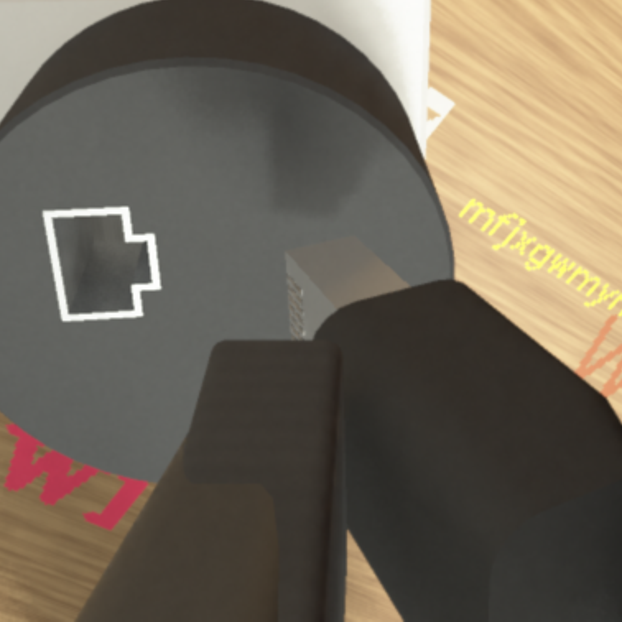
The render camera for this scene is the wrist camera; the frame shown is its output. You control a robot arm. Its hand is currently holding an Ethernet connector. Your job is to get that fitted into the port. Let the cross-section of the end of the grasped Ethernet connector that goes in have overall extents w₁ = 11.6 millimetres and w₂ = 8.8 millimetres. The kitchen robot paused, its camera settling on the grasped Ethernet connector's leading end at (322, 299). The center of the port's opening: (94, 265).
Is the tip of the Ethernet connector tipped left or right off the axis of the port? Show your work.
Tip at (322, 299)
30 mm back along its center line: (504, 509)
If it were straight, that would be at (350, 589)
The difference has a component of 142.2 px right
At about 15.84 px/mm, that's 142.2 / 15.84 = 9.0 mm
Its back end leans asin(9.0 / 30) = 17° that way, so its tip points left
Final answer: left

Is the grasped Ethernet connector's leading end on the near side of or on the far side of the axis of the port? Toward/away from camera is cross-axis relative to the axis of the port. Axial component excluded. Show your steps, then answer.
Tip at (322, 299), port at (94, 265)
Gap along the axis ≈ 12.9 mm
Pushed straight in, it lands at (315, 228)
Its miss has a component of 58.4 px to the near side
Scale that way ≈ 8.25 px/mm
Offset = 58.4 / 8.25 = 7.1 mm
Final answer: near side

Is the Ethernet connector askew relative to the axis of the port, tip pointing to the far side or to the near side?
far side

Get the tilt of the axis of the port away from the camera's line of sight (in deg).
34

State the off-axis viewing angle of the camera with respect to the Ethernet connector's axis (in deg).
35
